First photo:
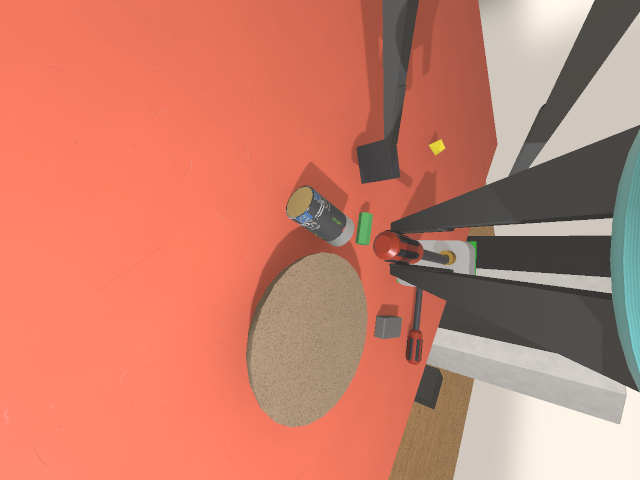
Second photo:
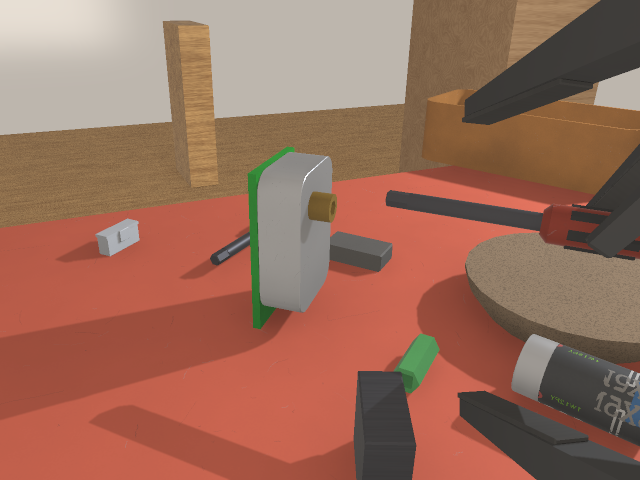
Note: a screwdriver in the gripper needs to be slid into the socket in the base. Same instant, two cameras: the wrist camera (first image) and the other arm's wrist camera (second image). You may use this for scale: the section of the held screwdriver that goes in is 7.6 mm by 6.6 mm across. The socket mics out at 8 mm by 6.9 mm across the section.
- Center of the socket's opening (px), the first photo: [445, 257]
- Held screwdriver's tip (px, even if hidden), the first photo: [445, 260]
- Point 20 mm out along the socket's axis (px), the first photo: [437, 257]
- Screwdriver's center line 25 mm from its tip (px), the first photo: [434, 257]
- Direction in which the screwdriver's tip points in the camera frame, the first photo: [0.67, 0.14, 0.73]
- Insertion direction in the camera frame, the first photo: [0.68, 0.04, 0.73]
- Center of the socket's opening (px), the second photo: [333, 208]
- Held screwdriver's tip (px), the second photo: [387, 197]
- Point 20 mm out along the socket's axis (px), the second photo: [374, 214]
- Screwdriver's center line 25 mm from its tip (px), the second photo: [442, 206]
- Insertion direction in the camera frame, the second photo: [-0.95, -0.15, 0.27]
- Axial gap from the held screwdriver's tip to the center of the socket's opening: 25.0 mm
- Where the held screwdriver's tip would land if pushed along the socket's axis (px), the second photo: [334, 190]
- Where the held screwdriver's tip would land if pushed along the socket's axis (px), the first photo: [454, 259]
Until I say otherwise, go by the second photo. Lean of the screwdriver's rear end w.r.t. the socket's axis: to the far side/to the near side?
Near side
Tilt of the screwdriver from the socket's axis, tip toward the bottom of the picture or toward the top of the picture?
Up
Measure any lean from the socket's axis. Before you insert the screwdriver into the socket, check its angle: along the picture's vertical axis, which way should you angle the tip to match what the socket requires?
Down
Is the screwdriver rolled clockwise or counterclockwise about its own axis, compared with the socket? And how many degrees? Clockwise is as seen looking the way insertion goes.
Unclear from this view: somewhere between 15° clockwise and 14° counterclockwise. I'd look again from closer, or from another side.
